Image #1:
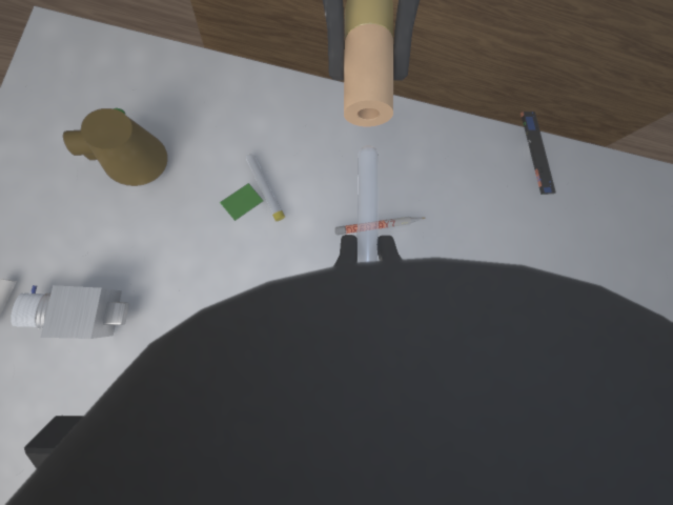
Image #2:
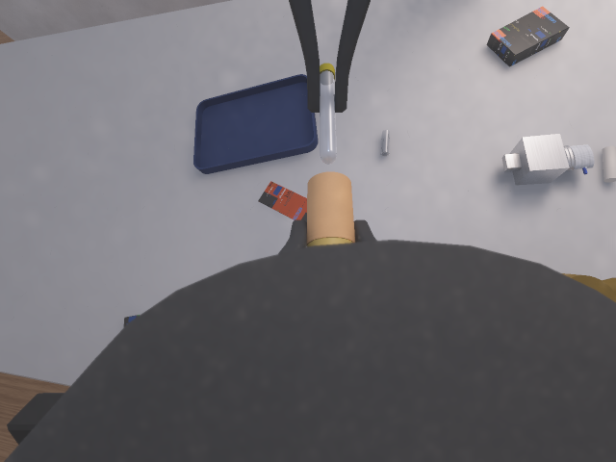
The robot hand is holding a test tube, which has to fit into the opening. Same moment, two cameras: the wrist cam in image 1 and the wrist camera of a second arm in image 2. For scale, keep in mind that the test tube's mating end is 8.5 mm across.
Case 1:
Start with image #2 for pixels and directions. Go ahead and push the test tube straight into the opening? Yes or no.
Yes. It's lined up and straight, so push it straight in.
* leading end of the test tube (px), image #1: (368, 146)
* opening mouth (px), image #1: (368, 114)
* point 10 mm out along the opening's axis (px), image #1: (368, 137)
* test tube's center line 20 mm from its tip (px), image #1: (367, 193)
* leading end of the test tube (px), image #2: (328, 162)
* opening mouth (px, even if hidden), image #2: (329, 185)
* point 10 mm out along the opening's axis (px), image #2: (328, 168)
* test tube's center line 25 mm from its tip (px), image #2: (327, 124)
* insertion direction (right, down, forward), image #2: [0.00, 0.91, -0.42]
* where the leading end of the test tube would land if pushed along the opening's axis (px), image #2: (329, 185)
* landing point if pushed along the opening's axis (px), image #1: (368, 114)
